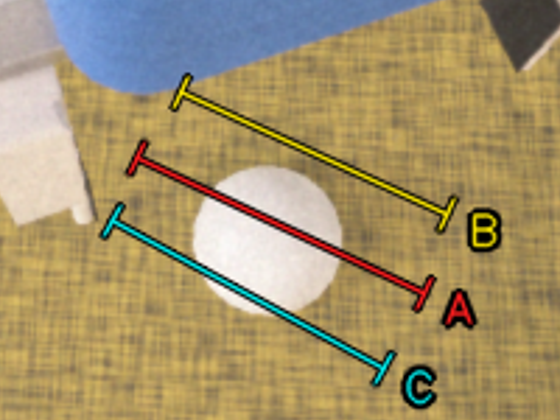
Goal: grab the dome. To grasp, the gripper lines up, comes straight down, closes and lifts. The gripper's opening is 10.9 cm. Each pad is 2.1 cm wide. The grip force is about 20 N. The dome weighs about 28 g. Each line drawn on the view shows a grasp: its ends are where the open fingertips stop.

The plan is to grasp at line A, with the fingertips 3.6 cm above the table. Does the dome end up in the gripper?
No.
